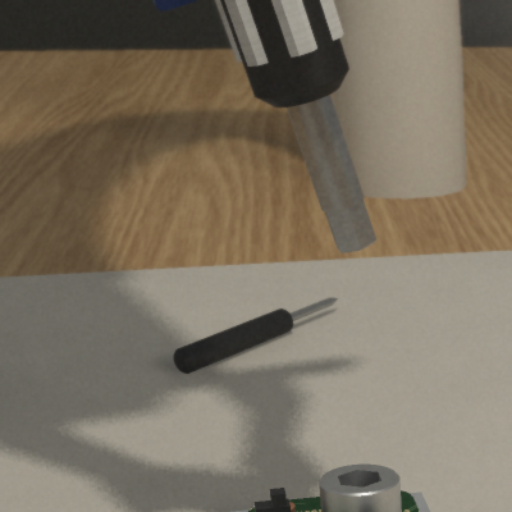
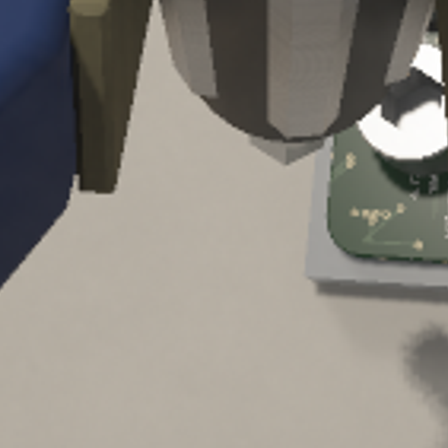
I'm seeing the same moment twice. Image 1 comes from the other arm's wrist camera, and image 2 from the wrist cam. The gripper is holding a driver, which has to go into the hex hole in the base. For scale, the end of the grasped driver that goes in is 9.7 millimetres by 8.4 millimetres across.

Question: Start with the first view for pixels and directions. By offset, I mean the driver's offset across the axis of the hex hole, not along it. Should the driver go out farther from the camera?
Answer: No
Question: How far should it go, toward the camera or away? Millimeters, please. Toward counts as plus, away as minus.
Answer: +14.7 mm
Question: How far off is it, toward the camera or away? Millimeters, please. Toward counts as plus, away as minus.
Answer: -14.7 mm
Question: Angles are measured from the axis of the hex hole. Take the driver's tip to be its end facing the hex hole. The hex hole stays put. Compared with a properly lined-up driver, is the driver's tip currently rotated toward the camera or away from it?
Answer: The tip is rotated 5° away from the camera.
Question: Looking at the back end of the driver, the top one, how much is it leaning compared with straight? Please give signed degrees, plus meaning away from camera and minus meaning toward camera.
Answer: -5°
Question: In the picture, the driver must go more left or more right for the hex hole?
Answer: More left
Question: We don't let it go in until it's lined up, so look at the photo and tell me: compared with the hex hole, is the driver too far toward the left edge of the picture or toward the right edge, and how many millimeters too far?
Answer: Toward the right edge, 2.4 mm
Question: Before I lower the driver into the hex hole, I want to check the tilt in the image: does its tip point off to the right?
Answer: Yes
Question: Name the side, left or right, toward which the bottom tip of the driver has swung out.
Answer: right
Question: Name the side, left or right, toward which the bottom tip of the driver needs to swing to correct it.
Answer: left
